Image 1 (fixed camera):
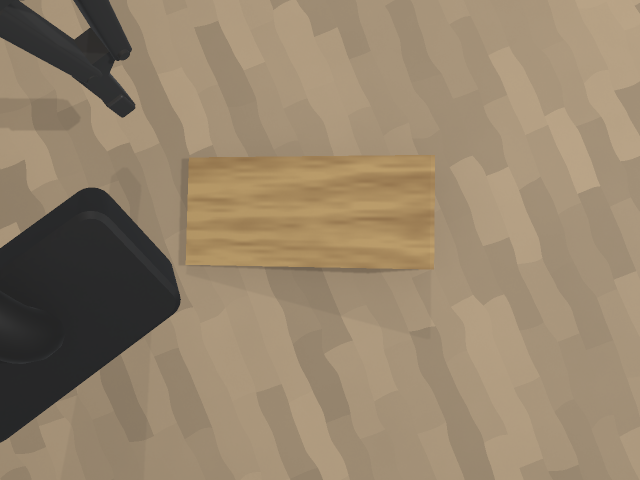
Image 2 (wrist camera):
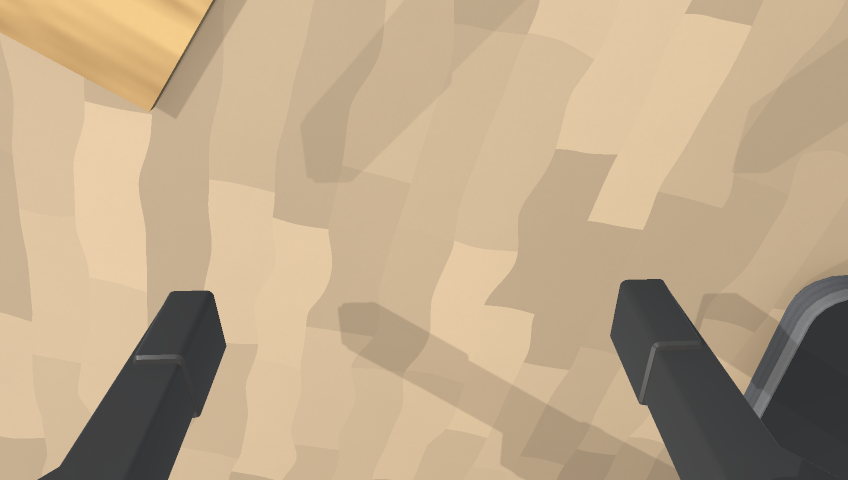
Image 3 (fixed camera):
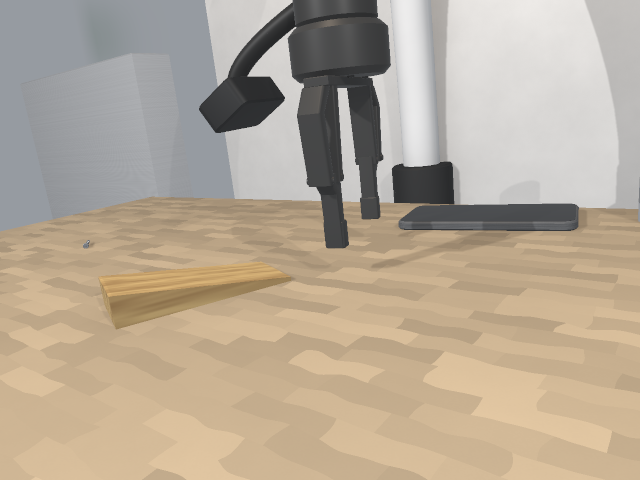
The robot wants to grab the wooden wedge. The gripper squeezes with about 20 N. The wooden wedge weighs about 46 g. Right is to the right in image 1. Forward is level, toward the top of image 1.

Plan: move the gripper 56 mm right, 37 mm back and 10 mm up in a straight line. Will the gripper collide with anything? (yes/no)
no
